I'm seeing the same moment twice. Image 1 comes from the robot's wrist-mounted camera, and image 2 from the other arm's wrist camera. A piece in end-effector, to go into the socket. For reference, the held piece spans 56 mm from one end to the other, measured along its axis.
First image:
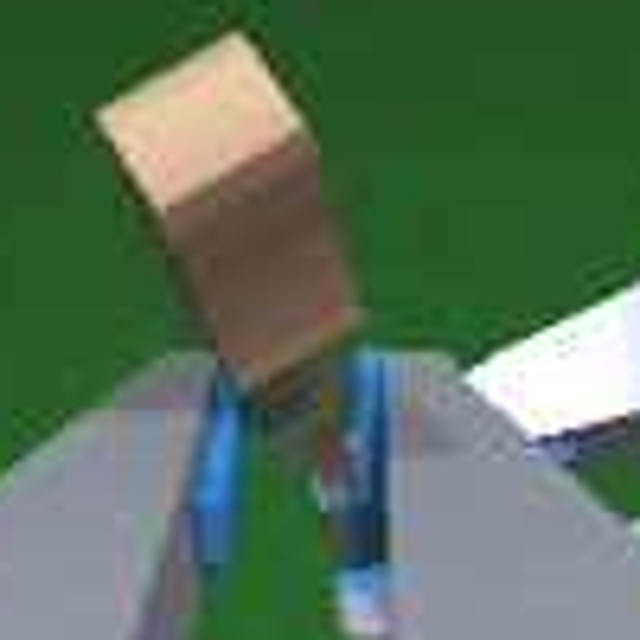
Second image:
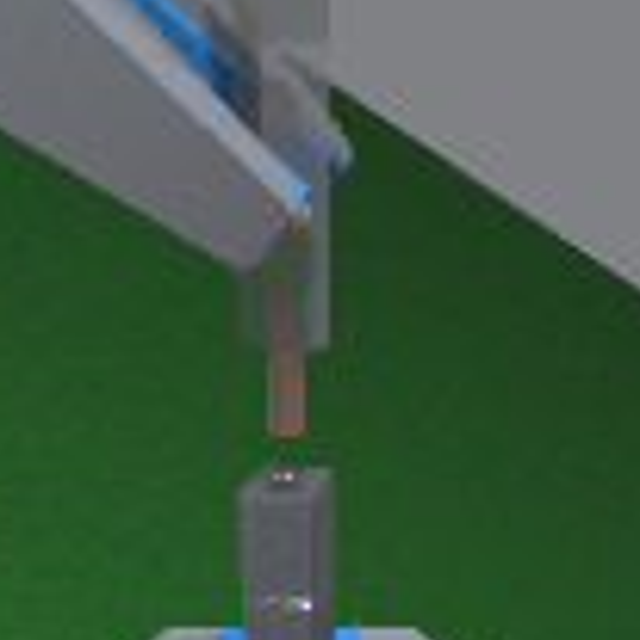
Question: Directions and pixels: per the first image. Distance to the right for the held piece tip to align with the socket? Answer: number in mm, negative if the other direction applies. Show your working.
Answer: Tip at x=337, y=474, socket at x=368, y=481
Gap along the axis ≈ 3.1 mm
Pushed straight in, it lands at x=338, y=487
Its miss has a component of 29.7 px to the left
Scale that way ≈ 10.87 px/mm
Offset = 29.7 / 10.87 = 2.7 mm
Answer: 2.7
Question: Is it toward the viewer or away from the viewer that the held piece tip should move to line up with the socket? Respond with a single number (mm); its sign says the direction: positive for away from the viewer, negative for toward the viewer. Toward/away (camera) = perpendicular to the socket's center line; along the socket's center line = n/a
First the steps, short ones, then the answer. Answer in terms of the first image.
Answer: The first image: tip at x=337, y=474, socket at x=368, y=481
The second image: tip at x=284, y=432, socket at x=285, y=483
Let g be the gap along the axis, d the offset away from the first image's camera, and s the offset to the right in the first image
s ≈ -2.7 mm
In the first image it looks 0.8 mm out along the axis: 0.38 g + 0.92 d + 0.02 s = 0.8
In the second image it looks 3.9 mm out along the axis: 0.94 g - 0.05 d - 0.33 s = 3.9
Solving: g = 3.2 mm, d = -0.4 mm
Answer: 0.4
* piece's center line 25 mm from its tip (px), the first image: x=288, y=349
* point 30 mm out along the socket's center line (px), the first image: x=357, y=328
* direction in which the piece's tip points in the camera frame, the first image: [0.15, 0.36, 0.92]
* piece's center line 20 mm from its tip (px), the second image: x=280, y=155
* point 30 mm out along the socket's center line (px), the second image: x=270, y=57
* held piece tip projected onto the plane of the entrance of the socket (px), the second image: x=285, y=471
